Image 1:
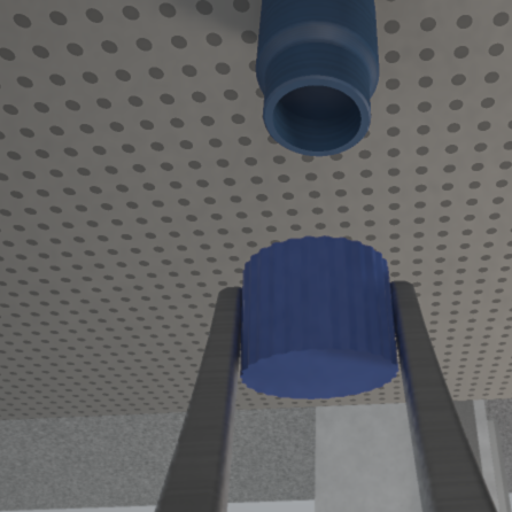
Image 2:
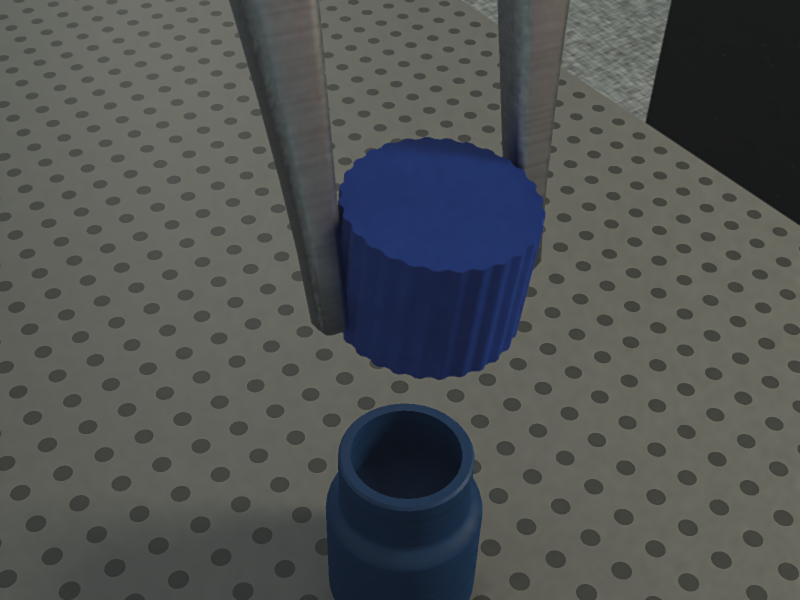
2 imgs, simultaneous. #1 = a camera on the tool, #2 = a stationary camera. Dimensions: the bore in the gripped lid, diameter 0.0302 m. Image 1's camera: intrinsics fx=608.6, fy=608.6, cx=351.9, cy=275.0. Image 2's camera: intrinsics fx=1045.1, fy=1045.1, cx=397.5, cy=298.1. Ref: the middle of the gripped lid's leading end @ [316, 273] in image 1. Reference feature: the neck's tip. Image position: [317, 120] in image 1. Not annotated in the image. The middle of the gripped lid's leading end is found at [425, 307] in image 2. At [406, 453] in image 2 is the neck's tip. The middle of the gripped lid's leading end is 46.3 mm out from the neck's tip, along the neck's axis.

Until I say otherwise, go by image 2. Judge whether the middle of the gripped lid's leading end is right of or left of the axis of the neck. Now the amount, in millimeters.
Right, 2.4 mm
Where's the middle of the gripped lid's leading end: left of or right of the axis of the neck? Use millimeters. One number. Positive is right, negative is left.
2.4
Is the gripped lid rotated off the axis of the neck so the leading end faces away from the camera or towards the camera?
Away
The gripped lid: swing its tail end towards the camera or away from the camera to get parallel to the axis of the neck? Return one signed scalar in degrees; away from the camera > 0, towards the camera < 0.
2
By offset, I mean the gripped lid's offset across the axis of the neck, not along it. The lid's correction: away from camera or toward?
Away from the camera.
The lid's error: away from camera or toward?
Toward the camera.
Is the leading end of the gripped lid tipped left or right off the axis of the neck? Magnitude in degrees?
Left, 4°
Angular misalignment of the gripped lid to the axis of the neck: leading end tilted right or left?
Left
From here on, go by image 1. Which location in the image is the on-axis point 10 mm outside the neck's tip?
[316, 147]
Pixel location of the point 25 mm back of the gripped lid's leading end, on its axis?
[319, 374]
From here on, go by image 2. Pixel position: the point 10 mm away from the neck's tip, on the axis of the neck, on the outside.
[407, 422]
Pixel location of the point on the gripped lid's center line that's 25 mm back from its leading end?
[442, 202]
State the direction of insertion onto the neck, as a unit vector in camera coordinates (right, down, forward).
[-0.02, 0.74, 0.68]
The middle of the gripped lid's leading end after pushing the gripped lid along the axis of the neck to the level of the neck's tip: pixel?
[417, 466]
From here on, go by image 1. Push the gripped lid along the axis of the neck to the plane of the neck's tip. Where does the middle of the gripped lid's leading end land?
[318, 132]
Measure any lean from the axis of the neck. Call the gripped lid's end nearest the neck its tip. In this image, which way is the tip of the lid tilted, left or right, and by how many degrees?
Left, 2 degrees
